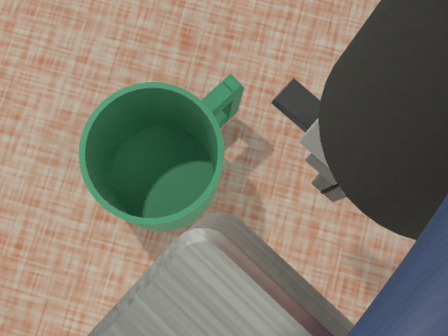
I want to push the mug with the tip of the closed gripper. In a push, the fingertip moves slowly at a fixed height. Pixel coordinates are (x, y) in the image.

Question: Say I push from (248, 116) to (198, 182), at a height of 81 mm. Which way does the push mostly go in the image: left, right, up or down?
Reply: down

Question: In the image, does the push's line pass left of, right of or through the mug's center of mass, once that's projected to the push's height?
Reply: Right of it

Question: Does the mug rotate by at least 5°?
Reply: Yes
